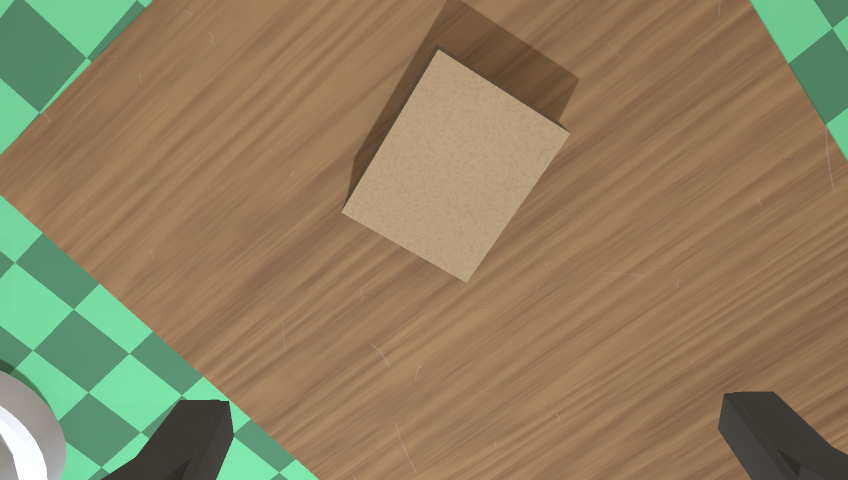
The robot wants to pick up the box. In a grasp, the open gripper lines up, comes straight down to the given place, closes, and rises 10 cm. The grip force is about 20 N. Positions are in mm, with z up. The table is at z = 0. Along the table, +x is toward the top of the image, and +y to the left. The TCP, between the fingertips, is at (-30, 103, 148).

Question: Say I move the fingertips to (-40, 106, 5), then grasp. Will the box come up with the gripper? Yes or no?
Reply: No
